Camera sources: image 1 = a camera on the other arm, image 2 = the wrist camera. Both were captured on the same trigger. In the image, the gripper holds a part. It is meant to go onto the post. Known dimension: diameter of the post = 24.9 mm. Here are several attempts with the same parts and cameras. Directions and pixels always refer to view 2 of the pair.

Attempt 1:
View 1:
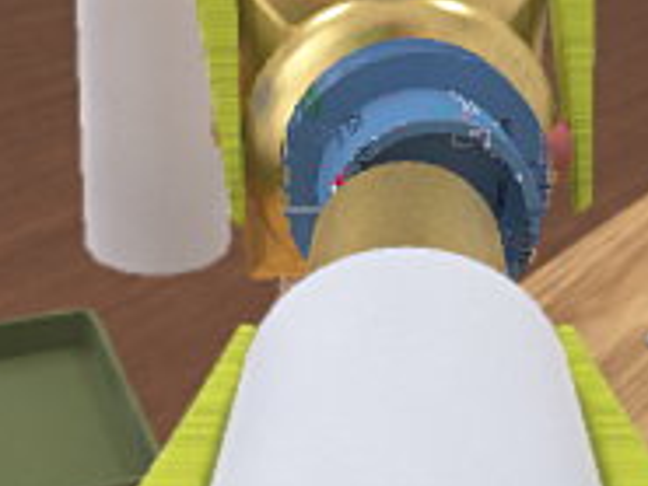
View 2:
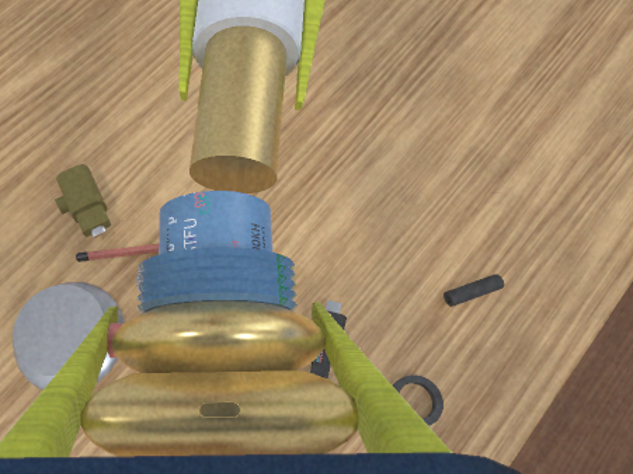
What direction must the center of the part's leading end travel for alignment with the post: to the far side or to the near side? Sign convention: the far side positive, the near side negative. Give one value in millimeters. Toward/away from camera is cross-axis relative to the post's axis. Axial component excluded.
0
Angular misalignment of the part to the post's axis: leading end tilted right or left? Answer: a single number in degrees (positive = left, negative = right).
7
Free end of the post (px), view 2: (232, 176)
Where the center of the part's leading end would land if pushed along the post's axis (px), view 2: (219, 175)
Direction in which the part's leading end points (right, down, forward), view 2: [-0.01, -0.96, 0.27]

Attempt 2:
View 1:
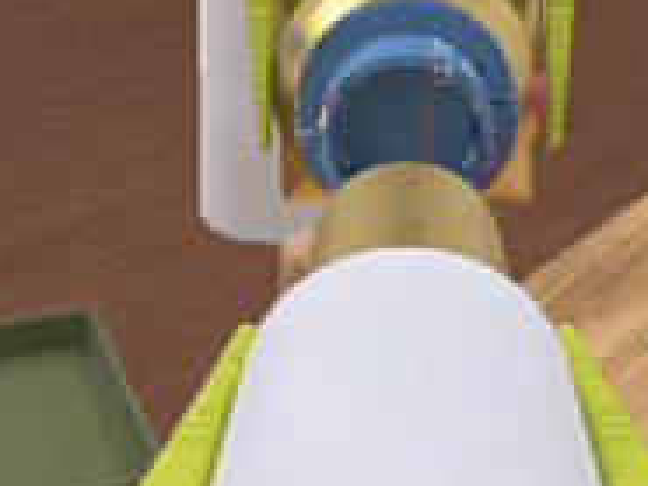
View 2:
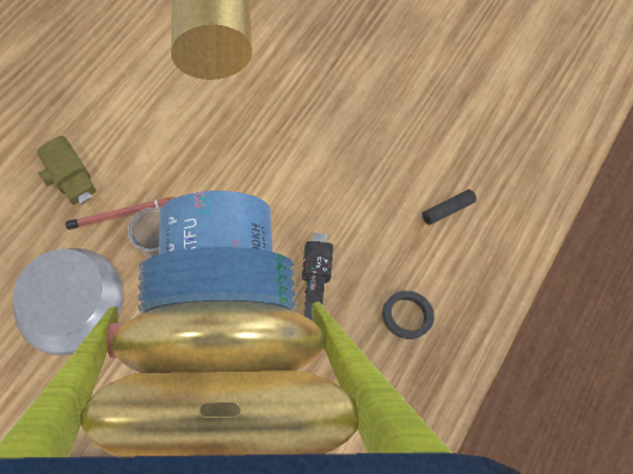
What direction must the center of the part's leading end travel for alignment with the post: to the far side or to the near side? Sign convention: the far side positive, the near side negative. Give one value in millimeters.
0
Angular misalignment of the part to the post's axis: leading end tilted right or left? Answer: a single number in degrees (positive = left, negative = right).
0
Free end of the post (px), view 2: (211, 54)
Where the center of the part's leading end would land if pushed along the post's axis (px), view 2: (211, 54)
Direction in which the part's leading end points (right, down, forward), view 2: [-0.01, -0.96, 0.27]

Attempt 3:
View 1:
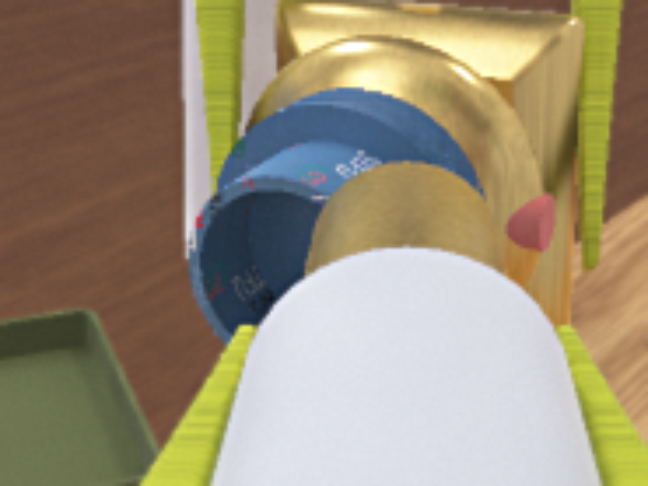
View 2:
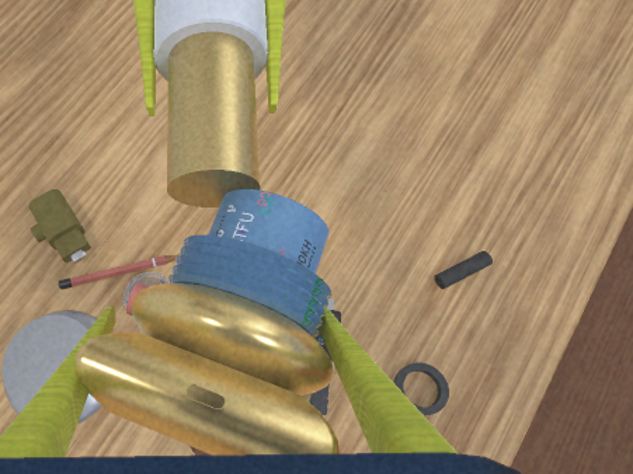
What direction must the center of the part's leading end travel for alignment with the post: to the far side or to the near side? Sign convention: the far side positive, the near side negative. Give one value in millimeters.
-8
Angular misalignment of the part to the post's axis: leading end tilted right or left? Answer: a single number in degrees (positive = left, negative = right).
-22
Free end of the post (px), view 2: (213, 190)
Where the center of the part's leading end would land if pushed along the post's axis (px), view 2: (273, 198)
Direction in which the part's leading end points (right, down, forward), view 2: [0.36, -0.90, 0.26]

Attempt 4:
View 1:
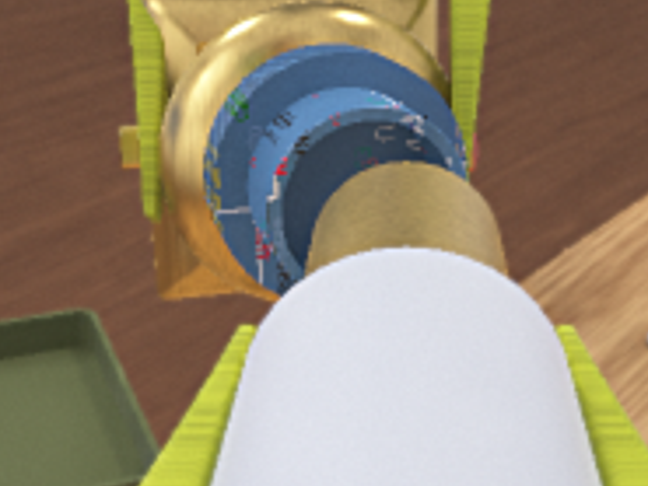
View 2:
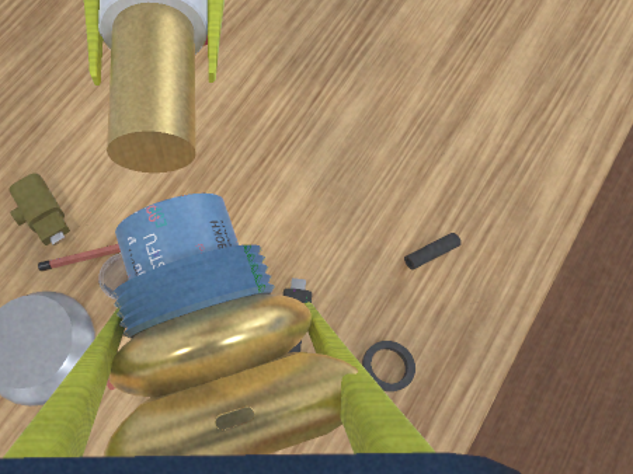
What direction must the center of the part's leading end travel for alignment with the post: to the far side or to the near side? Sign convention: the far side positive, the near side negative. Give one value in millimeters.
0
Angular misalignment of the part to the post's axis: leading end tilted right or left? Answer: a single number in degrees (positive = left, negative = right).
17
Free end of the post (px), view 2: (151, 153)
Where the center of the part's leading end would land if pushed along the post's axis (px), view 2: (170, 154)
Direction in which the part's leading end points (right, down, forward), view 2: [-0.30, -0.93, 0.19]

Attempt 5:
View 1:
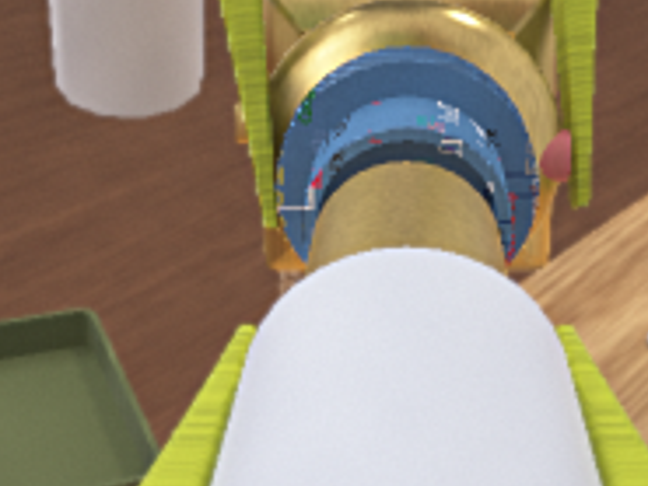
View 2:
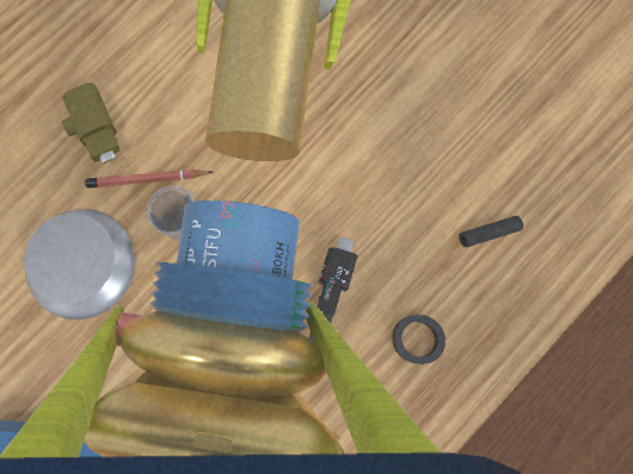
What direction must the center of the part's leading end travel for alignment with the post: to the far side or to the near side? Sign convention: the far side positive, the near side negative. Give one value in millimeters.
-3
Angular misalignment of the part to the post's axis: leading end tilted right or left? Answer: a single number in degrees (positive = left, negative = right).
0
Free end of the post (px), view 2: (252, 147)
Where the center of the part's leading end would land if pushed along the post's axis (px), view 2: (250, 150)
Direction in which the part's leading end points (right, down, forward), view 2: [0.14, -0.99, 0.08]
